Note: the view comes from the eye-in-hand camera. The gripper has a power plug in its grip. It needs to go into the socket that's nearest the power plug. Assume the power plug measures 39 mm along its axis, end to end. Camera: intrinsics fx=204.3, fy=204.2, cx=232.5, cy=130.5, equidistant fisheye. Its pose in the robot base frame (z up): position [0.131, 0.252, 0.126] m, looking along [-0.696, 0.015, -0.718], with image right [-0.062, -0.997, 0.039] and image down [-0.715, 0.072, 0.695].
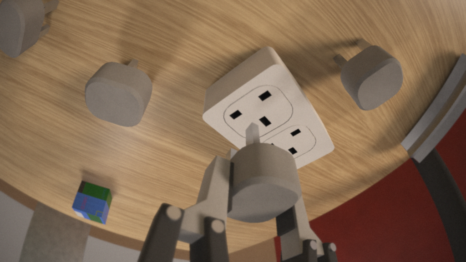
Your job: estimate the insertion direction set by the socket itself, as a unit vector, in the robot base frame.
[0.00, 0.00, -1.00]
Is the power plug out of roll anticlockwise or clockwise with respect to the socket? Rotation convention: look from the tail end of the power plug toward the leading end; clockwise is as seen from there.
Anticlockwise
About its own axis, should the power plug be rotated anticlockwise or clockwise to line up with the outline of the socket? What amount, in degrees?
Clockwise, 20.8°
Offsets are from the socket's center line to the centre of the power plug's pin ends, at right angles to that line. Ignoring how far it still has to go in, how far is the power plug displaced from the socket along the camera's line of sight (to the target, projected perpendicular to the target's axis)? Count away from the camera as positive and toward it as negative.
+5.6 mm
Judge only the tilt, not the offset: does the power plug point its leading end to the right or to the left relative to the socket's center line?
Right
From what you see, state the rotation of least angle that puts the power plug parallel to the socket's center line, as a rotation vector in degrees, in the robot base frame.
[4, -4, 0]
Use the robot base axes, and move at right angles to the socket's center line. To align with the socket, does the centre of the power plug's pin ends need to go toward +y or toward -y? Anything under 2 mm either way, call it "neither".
-y
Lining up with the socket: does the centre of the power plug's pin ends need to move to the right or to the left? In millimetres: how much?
Right, 5.6 mm
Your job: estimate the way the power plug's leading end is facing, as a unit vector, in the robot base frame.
[-0.08, -0.07, -0.99]
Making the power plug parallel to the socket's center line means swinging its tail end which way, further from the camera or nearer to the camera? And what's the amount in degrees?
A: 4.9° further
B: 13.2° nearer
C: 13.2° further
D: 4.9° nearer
A
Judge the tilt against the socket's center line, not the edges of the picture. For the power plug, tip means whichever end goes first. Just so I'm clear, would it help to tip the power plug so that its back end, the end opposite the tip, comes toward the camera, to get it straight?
No
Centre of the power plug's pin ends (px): [255, 146]
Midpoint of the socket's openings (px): [258, 114]
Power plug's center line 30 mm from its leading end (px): [257, 189]
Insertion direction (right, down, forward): [-0.04, -0.70, 0.72]
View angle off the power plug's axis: 44.4°
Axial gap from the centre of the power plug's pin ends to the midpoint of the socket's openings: 20.5 mm
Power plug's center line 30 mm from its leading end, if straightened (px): [261, 192]
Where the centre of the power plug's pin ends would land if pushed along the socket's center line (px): [251, 122]
